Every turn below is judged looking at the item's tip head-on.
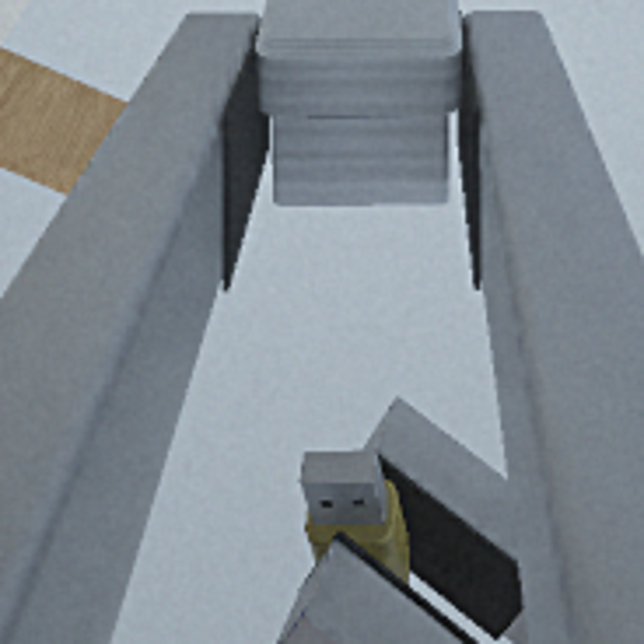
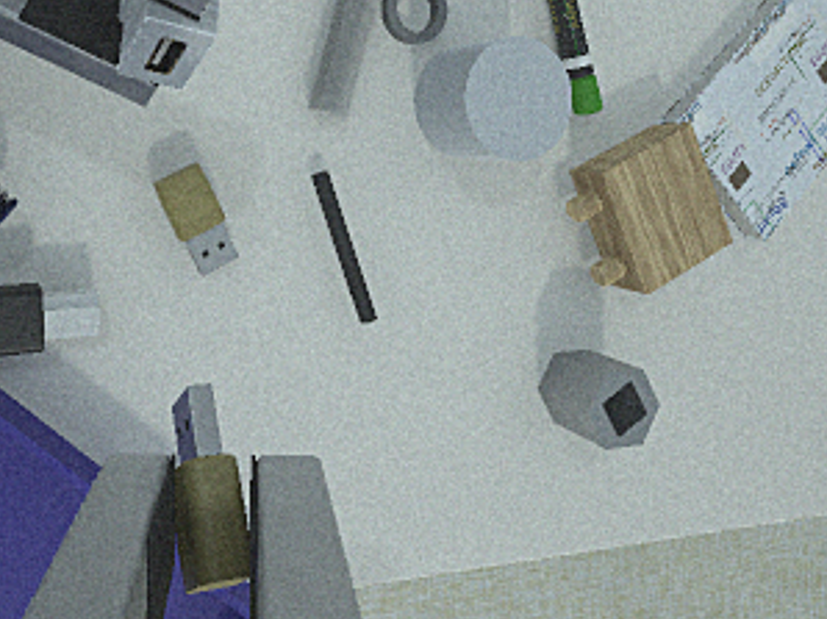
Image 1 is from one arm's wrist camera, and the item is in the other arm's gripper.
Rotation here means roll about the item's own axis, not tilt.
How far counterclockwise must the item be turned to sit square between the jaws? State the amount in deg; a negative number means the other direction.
-17

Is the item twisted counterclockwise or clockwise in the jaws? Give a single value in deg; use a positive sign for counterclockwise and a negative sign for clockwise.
+17

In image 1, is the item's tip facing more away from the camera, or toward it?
toward
